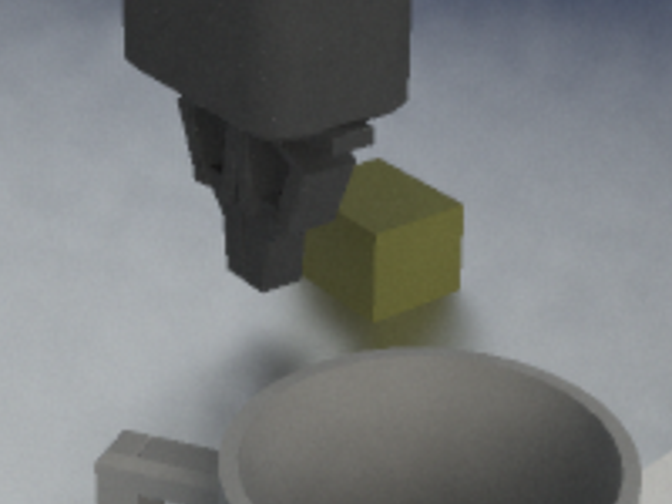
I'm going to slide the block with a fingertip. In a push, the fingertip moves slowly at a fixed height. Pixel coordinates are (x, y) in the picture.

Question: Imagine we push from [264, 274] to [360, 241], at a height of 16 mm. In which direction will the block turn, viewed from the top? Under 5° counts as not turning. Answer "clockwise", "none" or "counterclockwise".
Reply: none
